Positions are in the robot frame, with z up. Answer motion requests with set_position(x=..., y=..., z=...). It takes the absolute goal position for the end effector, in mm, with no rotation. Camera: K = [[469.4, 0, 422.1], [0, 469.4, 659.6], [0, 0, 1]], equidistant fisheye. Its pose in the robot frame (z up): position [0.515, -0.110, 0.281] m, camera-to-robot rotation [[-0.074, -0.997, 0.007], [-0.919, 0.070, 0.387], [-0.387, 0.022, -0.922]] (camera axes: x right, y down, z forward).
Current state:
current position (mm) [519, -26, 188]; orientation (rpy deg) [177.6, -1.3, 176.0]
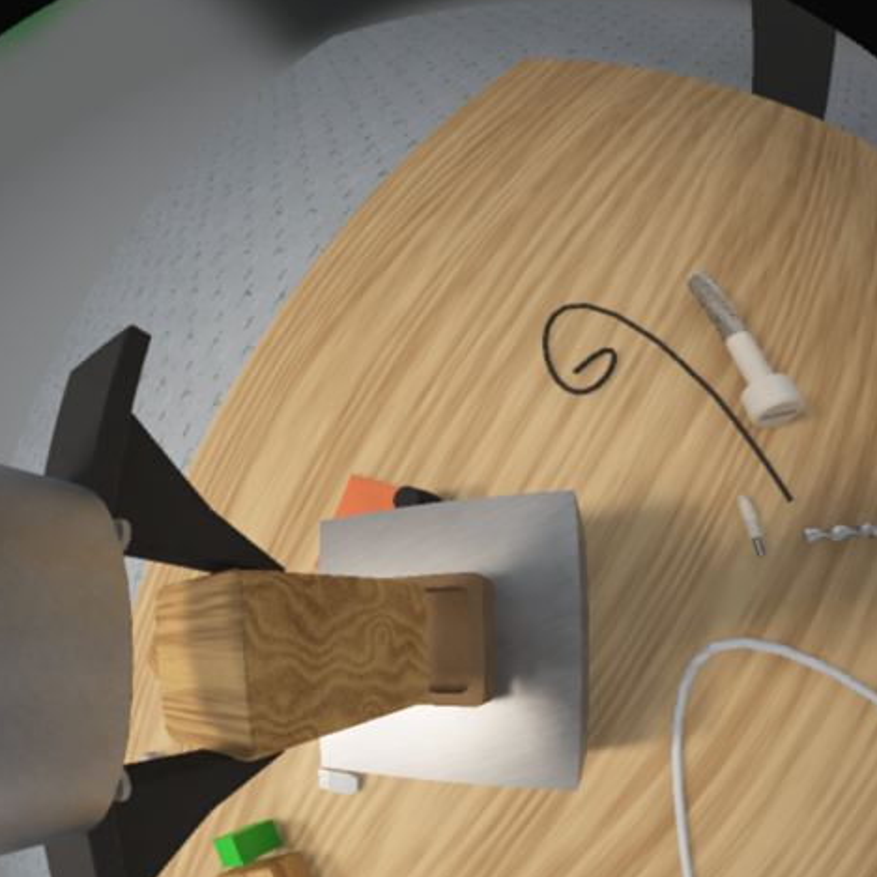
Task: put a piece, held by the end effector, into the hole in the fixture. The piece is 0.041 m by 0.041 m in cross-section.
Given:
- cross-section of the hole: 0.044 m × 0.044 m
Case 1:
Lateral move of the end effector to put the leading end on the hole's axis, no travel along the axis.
set_position(x=521, y=-27, z=188)

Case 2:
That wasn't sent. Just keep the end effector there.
set_position(x=519, y=-26, z=188)
